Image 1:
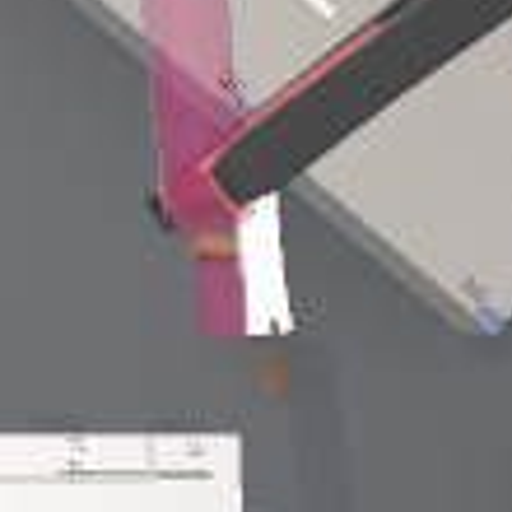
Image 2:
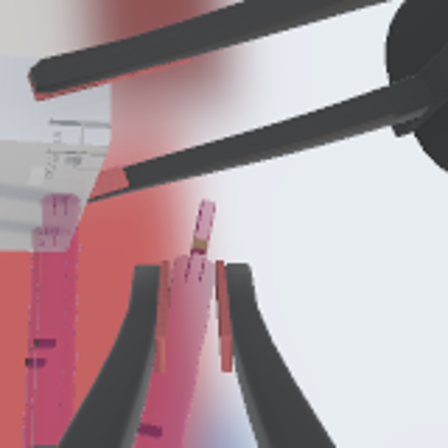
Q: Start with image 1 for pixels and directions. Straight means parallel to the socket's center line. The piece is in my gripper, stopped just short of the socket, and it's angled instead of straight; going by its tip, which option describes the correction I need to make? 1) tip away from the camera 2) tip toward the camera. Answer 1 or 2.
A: 1

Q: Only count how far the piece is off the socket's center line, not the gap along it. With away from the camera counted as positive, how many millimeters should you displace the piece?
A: 23.0 mm

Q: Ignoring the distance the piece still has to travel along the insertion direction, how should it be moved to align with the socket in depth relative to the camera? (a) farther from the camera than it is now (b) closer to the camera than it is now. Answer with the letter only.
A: a

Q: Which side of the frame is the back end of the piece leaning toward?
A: Left

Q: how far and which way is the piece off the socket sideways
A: 7.2 mm right
